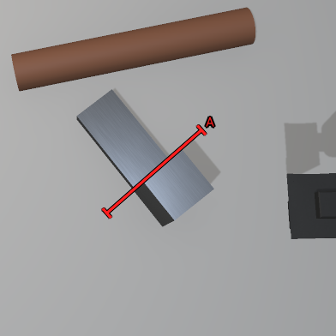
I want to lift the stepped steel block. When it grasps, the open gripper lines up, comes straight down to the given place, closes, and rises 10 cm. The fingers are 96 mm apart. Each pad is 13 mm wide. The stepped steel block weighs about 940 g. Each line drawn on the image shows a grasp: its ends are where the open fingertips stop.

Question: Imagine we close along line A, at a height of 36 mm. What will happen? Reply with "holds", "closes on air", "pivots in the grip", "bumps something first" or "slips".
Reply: holds
